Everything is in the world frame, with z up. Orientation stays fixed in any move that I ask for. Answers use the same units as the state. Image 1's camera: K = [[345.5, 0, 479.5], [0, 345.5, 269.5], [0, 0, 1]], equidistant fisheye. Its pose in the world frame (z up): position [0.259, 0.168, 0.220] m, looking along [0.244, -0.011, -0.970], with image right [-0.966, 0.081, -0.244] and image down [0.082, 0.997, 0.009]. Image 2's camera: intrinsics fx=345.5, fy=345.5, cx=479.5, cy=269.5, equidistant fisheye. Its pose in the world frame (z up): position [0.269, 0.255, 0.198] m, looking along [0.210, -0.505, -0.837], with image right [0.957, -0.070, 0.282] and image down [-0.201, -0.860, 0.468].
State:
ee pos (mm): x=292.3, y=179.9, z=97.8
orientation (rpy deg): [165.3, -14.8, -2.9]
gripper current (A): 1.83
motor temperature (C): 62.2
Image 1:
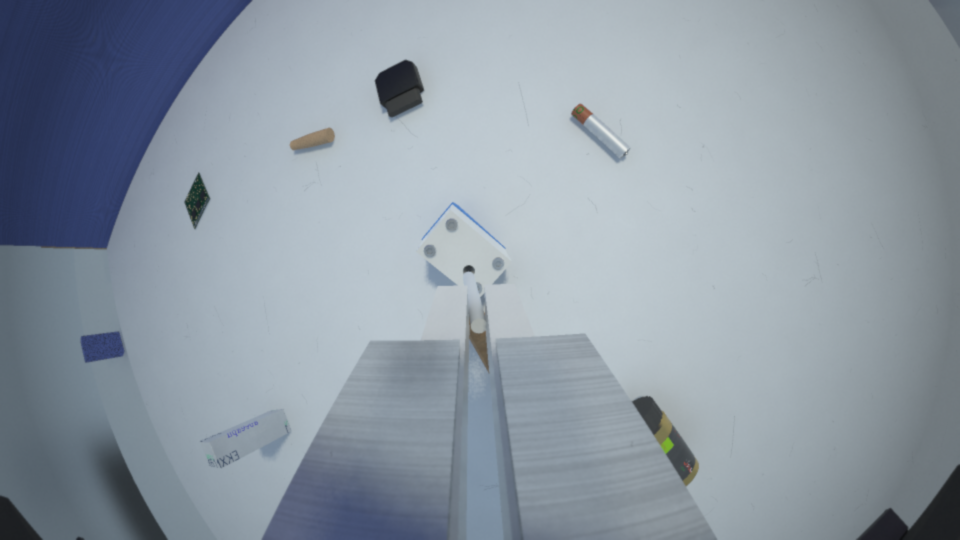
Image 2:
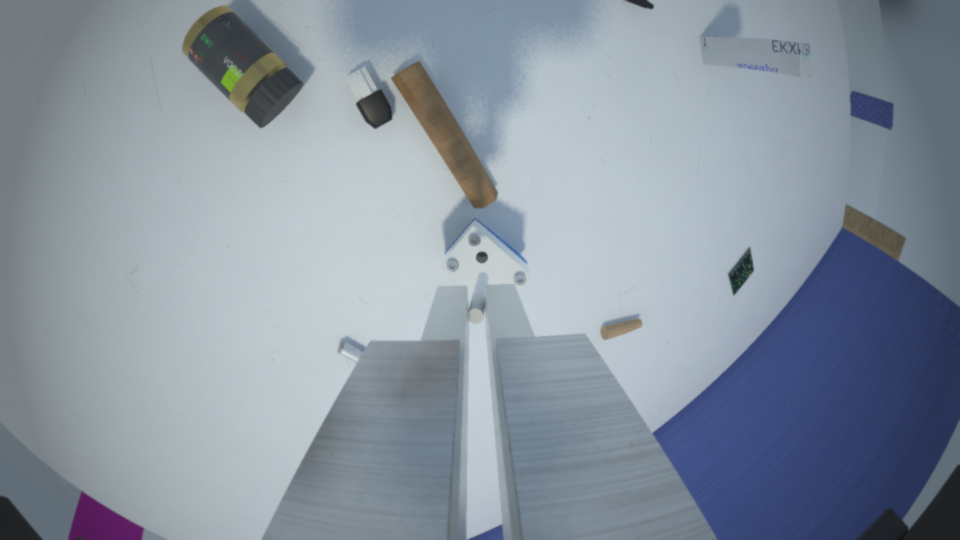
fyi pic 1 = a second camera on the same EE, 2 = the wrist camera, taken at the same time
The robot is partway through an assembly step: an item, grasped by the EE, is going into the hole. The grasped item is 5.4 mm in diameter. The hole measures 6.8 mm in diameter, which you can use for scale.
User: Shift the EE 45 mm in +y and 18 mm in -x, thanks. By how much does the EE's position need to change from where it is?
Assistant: x=-18.0, y=45.0, z=0.0
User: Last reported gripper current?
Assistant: 1.83 A
